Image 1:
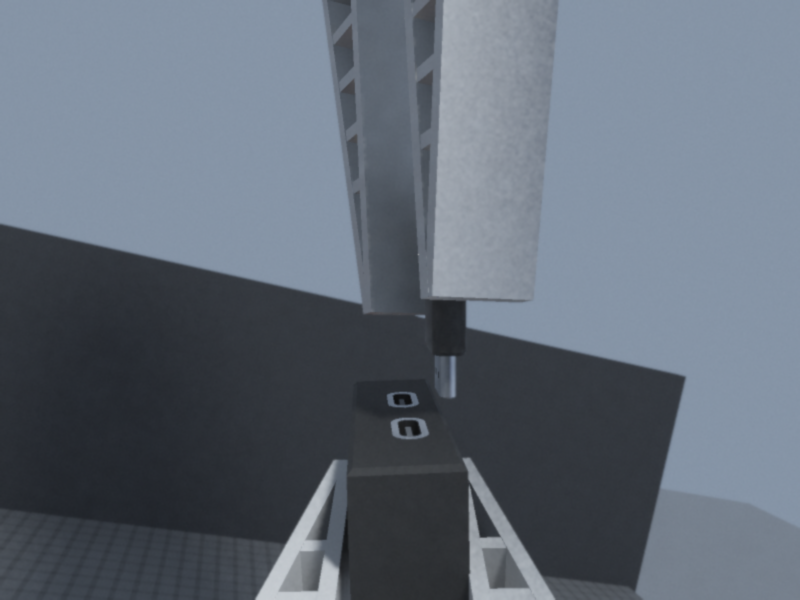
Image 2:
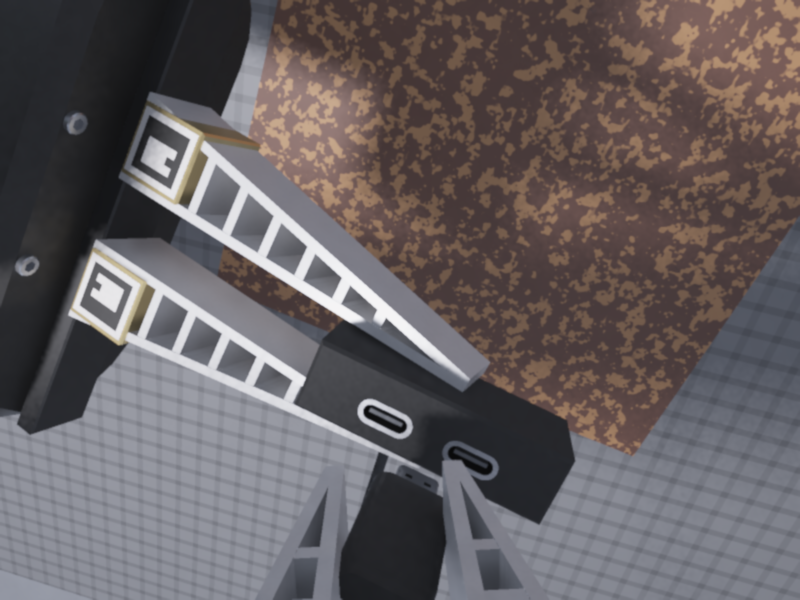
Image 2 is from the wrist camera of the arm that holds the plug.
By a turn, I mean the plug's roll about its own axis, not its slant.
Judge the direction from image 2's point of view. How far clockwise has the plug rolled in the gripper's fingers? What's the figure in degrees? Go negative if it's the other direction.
+25
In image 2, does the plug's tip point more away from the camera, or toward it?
Away
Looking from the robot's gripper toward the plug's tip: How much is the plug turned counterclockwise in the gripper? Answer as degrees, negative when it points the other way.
-25
